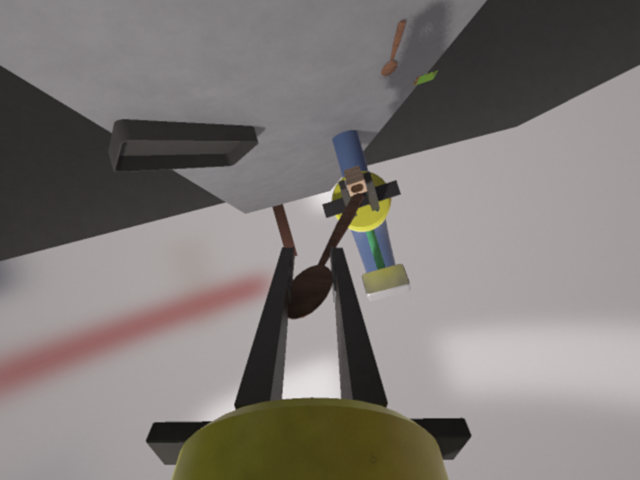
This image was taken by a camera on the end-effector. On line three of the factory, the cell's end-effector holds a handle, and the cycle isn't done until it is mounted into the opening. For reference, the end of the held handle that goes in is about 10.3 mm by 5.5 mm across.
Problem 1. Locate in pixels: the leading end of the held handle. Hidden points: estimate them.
x=359, y=194
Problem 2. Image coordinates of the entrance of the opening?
x=357, y=188
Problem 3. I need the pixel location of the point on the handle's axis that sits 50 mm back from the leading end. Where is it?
x=340, y=228
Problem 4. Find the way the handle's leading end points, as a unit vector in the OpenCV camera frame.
[0.36, -0.60, 0.71]
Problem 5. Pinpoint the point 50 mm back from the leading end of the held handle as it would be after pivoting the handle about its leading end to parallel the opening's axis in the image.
x=367, y=222
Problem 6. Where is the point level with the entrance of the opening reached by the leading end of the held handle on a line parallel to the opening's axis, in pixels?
x=355, y=183
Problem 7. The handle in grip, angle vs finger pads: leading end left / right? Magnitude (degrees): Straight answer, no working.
Right, 22.4°
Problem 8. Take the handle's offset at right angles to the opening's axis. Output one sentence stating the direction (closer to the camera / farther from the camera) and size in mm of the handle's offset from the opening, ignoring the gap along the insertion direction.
The handle is 5.1 mm closer to the camera.
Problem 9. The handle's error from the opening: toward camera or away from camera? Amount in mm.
Toward camera, 5.1 mm.
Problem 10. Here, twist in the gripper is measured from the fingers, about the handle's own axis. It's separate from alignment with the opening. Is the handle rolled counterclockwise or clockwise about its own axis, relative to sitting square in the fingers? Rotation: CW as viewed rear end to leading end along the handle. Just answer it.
Counterclockwise
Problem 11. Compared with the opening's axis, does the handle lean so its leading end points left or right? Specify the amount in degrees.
Right, 23.0°
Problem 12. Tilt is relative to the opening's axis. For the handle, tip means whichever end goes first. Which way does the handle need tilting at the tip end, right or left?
Left
